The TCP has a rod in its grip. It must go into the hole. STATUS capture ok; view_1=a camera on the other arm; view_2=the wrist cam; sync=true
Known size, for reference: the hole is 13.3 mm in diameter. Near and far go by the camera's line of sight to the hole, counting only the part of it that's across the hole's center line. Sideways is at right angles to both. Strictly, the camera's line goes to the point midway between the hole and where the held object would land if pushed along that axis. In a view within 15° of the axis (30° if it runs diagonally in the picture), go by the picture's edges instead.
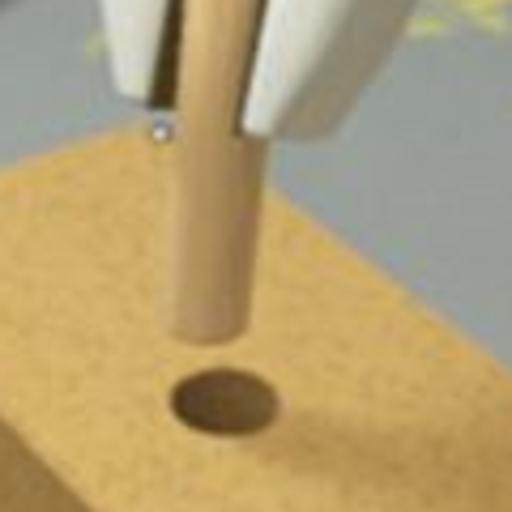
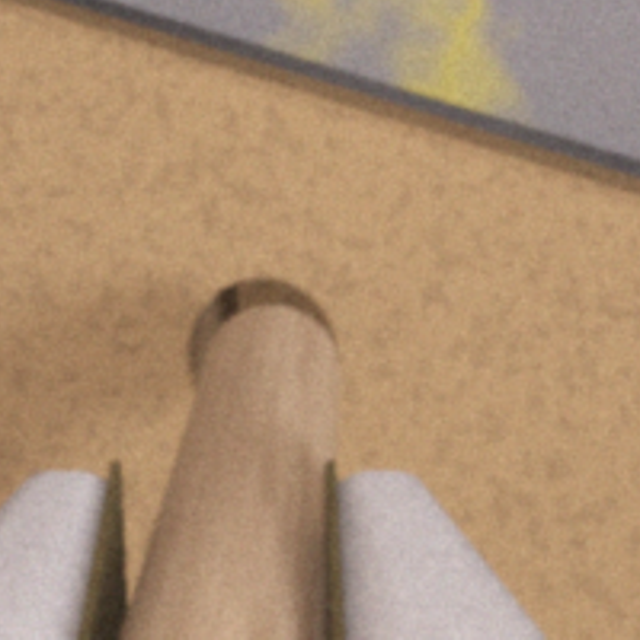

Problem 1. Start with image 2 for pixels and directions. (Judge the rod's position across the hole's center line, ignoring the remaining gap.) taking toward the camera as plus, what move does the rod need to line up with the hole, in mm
-3 mm

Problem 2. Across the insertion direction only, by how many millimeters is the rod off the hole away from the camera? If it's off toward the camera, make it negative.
-3 mm

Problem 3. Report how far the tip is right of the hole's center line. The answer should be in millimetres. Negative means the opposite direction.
1

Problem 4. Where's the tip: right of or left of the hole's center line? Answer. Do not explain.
Right

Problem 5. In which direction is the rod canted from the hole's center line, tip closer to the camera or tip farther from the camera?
Closer

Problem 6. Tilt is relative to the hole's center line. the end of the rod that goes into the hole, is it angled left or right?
left
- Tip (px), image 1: x=202, y=328
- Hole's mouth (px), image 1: x=226, y=400
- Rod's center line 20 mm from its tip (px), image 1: x=218, y=169
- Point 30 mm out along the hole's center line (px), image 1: x=233, y=185
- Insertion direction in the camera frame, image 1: [0.00, 0.89, 0.46]
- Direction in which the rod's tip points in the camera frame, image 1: [-0.08, 0.95, 0.31]
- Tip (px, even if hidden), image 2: x=273, y=365
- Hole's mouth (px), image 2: x=261, y=355
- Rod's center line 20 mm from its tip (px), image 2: x=248, y=506
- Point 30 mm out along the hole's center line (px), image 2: x=195, y=476
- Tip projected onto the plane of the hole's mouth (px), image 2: x=288, y=335
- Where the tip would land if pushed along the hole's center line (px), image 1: x=200, y=399

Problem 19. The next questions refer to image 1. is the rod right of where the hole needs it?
no

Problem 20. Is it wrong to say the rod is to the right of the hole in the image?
Yes
